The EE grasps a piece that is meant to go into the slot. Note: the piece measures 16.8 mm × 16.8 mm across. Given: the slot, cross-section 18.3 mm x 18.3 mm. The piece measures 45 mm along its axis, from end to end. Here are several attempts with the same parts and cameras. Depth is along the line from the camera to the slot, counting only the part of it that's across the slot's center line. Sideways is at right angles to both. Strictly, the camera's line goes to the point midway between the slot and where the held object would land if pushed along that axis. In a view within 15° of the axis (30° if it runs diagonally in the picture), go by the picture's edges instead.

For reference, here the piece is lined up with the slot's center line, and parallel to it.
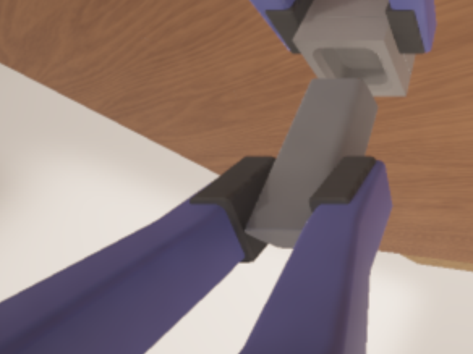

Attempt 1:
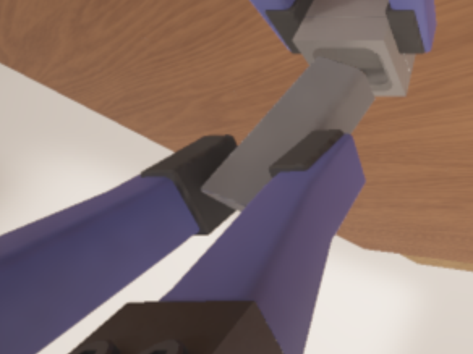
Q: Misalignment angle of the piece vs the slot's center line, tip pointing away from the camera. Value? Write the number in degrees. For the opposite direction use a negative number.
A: -10
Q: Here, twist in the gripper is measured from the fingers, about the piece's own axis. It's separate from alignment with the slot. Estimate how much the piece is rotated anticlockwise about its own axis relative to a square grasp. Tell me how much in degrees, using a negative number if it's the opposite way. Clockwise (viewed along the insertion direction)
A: -10
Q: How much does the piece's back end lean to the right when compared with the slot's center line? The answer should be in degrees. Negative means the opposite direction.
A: -15
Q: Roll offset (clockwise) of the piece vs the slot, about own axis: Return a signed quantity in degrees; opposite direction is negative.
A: 5
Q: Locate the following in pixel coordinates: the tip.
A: (347, 78)
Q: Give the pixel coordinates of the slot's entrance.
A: (354, 71)

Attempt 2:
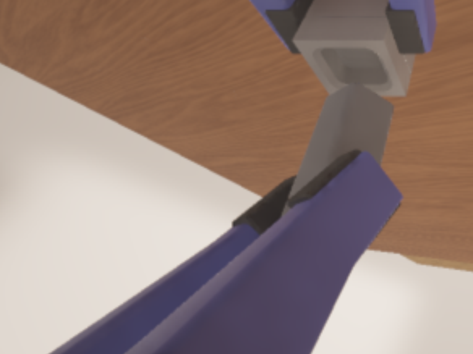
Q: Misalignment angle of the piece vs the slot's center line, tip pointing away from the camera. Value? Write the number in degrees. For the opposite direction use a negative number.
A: 0
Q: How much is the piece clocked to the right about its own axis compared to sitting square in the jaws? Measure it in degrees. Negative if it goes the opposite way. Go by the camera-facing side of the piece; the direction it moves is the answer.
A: 0
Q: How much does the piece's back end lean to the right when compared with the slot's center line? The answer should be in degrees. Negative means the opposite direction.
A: 1
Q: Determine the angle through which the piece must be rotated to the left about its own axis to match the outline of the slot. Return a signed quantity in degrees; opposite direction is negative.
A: -33
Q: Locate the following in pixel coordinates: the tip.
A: (361, 102)
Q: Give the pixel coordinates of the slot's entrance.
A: (354, 71)

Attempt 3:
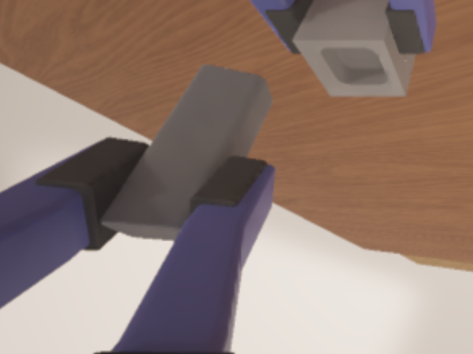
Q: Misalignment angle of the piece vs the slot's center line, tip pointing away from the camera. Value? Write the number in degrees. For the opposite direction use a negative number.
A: -2
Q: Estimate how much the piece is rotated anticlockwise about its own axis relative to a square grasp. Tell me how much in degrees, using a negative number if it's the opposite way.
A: 0
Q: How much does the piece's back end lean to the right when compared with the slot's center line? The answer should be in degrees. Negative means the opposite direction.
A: 1
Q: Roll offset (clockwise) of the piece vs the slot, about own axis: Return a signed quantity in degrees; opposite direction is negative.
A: 22
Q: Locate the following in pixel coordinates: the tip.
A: (239, 85)
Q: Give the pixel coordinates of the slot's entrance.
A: (354, 71)

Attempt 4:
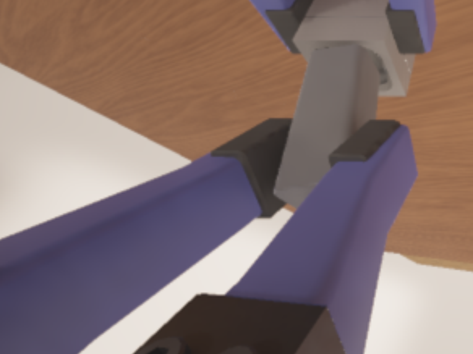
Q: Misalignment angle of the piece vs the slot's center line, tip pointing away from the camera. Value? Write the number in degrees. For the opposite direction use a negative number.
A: 5
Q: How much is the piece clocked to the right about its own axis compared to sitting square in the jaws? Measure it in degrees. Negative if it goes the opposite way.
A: 4
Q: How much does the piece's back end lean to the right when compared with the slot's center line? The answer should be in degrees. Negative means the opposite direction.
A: 7
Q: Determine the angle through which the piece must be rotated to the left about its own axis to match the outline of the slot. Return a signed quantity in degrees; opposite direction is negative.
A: -3
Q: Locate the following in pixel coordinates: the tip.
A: (347, 65)
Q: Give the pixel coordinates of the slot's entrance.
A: (354, 71)

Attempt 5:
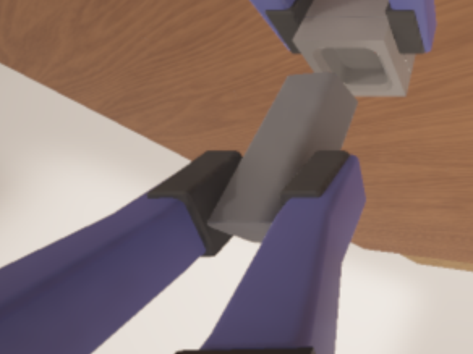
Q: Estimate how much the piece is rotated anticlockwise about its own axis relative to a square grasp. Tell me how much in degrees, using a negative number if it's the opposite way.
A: 11
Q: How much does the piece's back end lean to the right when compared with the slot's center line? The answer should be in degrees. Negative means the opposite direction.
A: -2
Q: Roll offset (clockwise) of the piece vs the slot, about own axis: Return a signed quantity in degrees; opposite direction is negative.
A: -8
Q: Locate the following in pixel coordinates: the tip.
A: (324, 90)
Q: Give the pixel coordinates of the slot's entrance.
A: (354, 71)

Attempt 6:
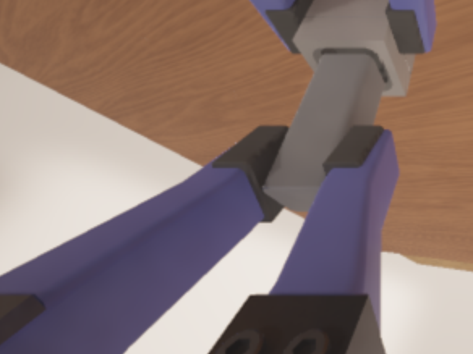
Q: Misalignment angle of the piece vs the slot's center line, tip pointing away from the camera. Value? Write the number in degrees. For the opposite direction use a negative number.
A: 0
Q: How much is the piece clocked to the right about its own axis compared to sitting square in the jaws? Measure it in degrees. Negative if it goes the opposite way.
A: 0
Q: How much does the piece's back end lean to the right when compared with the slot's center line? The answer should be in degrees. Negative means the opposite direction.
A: 0
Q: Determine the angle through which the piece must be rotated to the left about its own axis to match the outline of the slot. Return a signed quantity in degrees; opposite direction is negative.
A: 0
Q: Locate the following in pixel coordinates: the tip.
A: (354, 71)
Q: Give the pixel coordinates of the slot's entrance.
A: (354, 71)

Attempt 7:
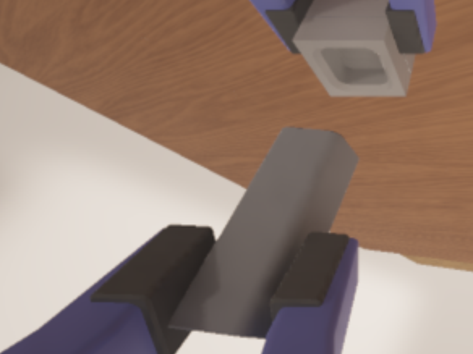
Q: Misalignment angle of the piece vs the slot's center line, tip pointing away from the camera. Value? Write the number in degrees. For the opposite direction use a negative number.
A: -3
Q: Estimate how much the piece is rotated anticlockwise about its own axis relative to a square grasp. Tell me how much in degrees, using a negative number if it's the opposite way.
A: 12
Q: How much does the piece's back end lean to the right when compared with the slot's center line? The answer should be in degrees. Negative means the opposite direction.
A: -5
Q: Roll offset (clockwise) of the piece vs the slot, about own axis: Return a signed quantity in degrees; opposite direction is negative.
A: 0
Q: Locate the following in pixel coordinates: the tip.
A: (323, 144)
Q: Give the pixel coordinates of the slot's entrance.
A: (354, 71)
